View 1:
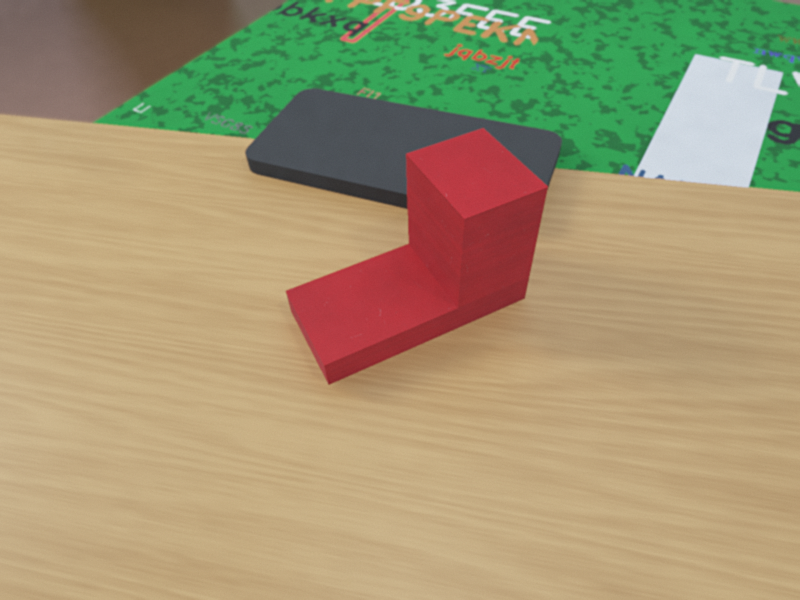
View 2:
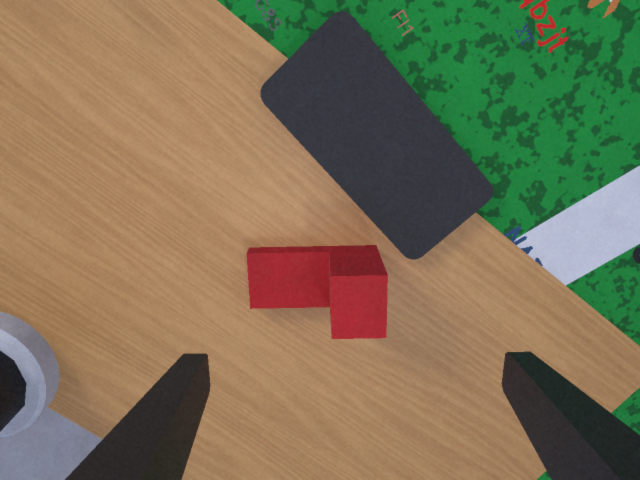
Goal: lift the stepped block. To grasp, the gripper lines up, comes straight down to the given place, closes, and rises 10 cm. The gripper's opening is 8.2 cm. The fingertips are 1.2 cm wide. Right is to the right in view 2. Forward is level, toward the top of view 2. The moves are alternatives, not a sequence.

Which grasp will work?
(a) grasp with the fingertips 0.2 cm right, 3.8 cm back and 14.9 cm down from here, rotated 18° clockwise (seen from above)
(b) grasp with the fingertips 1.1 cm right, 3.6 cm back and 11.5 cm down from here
(a)

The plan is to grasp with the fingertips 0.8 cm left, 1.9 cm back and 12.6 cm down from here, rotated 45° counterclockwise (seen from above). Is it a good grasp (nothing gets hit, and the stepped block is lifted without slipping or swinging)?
No.

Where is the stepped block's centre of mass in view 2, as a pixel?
(336, 285)

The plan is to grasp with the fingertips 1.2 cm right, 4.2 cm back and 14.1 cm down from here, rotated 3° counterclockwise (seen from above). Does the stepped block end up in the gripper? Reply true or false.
true

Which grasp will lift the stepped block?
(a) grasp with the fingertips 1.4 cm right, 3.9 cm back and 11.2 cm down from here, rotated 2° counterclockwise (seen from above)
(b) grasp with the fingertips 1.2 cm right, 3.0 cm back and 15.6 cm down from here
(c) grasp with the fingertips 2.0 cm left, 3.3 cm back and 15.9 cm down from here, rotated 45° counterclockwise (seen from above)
(b)

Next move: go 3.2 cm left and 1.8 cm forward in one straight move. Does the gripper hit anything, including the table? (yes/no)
no
